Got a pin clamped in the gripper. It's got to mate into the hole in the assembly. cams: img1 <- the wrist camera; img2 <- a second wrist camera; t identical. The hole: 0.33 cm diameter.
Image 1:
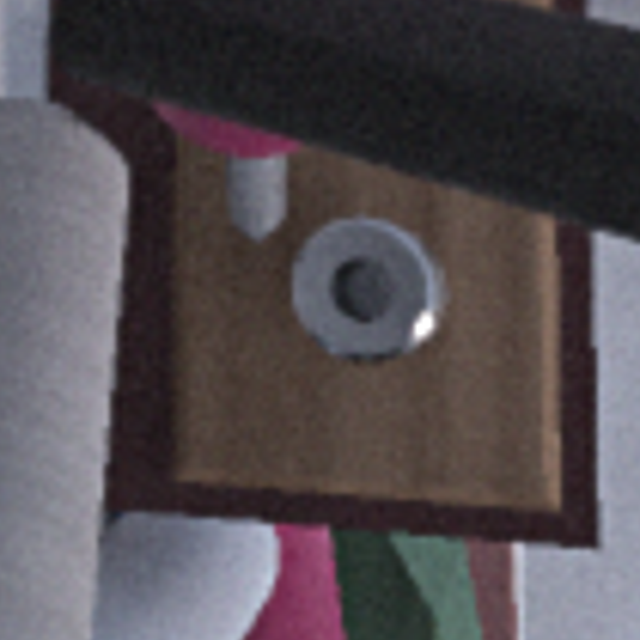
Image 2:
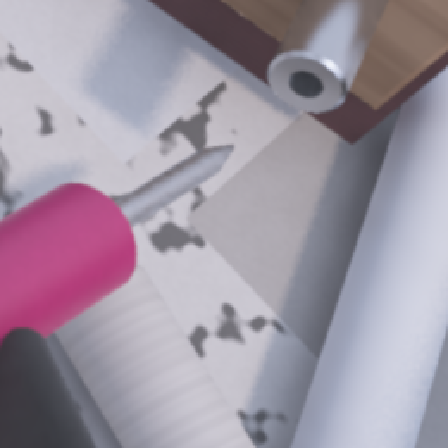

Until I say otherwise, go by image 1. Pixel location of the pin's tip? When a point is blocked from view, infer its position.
(257, 239)
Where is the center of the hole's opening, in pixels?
(362, 290)
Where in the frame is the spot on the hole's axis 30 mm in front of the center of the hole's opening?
(320, 290)
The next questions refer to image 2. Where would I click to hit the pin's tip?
(233, 146)
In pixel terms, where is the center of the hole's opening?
(305, 84)
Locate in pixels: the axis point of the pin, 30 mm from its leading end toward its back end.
(28, 274)
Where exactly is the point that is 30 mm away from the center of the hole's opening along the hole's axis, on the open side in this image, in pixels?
(198, 310)
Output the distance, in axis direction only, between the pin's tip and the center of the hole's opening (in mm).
7.3 mm
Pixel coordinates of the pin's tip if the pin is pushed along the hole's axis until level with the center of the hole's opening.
(257, 96)
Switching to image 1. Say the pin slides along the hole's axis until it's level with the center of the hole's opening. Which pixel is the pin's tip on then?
(269, 240)
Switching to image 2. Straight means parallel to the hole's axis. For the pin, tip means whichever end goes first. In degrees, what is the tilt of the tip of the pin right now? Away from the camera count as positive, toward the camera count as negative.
+10°
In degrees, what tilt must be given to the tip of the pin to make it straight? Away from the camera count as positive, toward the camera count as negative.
-10°
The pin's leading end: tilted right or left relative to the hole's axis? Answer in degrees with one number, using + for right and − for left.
20
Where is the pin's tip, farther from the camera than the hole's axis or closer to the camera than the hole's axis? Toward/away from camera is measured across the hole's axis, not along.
Farther
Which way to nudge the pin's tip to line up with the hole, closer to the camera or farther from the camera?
Closer
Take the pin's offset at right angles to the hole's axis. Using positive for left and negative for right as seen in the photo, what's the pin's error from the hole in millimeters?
+3.5 mm
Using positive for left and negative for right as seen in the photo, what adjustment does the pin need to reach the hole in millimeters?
-3.5 mm
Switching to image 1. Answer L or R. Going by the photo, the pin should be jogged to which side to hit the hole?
R
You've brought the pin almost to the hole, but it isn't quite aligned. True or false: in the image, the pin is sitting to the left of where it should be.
True
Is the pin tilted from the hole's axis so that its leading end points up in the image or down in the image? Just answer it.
Down
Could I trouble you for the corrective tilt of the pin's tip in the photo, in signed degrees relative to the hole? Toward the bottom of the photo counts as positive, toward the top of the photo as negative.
-21°
